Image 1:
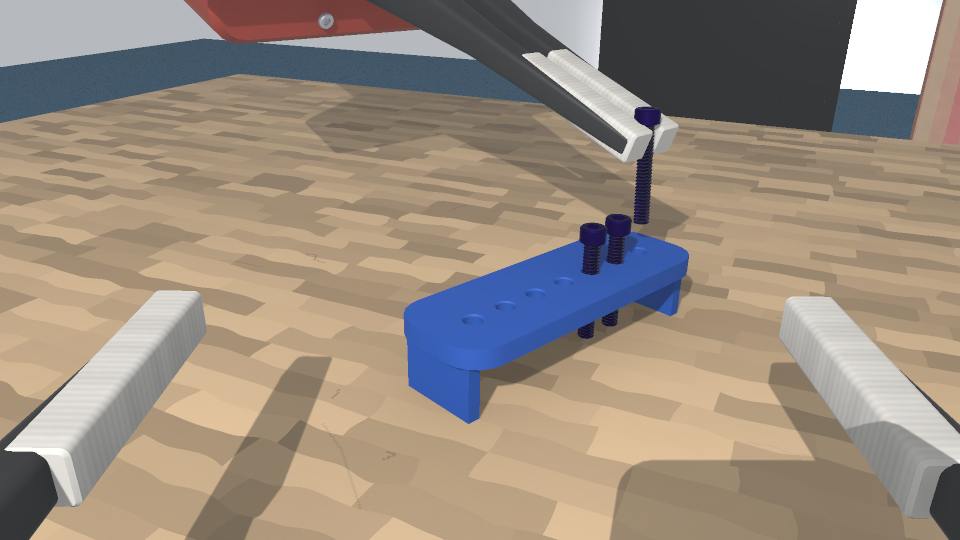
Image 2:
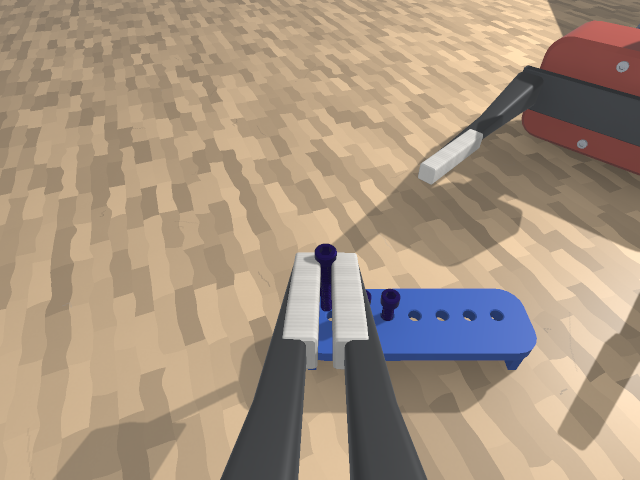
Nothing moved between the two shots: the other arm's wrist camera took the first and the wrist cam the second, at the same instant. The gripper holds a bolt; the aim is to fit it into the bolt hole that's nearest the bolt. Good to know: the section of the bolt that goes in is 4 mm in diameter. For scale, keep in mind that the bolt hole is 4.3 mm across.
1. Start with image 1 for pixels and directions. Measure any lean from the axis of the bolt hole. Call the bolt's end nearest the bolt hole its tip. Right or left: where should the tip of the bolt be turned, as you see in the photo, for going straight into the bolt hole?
left
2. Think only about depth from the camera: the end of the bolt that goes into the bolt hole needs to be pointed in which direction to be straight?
Away from the camera
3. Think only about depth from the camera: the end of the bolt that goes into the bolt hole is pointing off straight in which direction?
Toward the camera
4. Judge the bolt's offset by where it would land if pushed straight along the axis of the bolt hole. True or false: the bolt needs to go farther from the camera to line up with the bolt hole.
False
